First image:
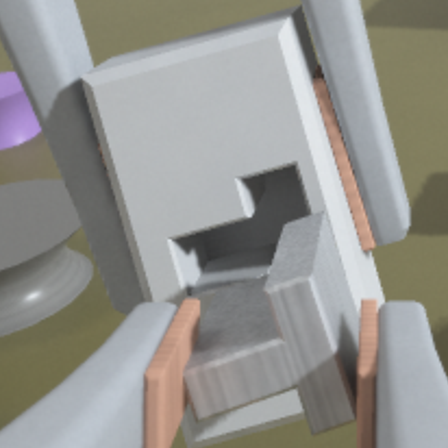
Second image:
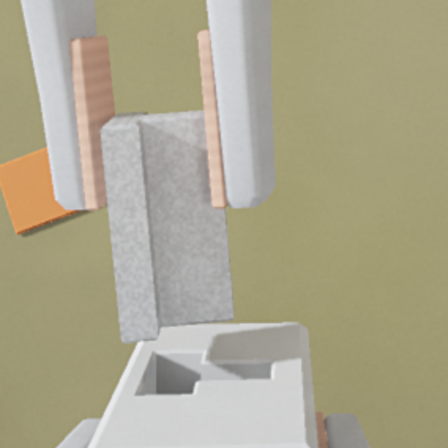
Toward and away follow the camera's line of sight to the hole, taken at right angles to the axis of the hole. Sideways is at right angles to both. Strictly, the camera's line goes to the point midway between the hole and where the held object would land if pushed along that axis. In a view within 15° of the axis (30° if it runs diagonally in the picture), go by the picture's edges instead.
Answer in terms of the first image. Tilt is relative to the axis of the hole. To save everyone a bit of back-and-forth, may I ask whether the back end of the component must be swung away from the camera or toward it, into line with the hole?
Away

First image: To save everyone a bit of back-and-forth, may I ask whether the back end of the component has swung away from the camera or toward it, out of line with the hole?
Toward

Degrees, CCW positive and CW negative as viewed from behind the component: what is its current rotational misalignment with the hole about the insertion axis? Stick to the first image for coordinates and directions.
3°

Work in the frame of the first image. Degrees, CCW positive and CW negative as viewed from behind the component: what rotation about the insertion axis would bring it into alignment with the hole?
-3°

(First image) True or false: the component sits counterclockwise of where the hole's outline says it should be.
True.

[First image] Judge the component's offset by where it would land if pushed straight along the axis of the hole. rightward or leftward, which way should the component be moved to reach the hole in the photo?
leftward

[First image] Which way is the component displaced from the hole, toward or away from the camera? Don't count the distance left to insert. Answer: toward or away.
away
